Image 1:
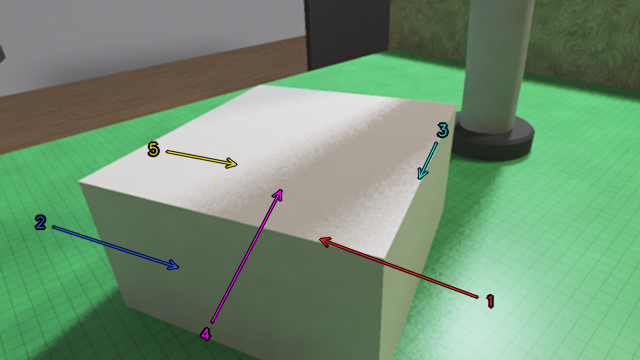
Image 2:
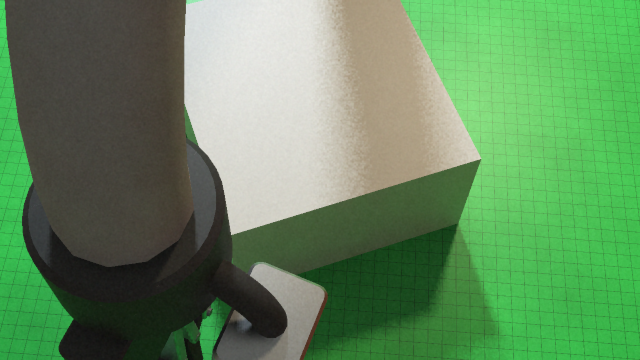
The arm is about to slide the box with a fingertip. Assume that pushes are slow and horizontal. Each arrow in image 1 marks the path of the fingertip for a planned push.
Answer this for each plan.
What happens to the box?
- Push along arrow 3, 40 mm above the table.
It slides, and turns clockwise by about 15° (seen from above).
